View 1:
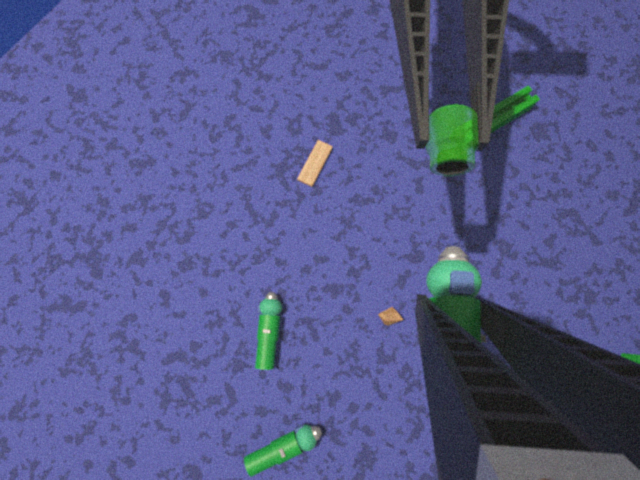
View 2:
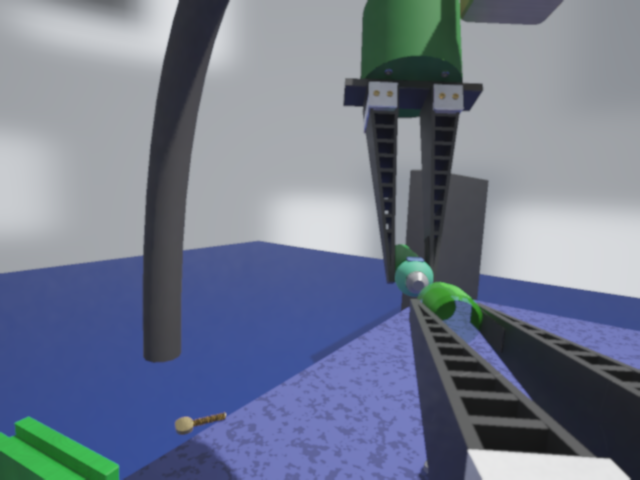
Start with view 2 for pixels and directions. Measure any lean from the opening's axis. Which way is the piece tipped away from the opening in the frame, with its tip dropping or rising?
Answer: dropping
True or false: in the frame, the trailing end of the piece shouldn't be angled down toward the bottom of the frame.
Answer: False
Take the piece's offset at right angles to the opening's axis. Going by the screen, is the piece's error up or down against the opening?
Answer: The error is down on the screen.
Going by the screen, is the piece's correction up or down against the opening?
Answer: The correction is up on the screen.
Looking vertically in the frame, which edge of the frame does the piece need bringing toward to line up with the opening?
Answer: The top edge
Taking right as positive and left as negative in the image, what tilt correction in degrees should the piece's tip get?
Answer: 2°
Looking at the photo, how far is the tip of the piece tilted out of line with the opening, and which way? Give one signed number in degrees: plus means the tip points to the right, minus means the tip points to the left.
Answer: -2°
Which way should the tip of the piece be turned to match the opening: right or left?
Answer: Right
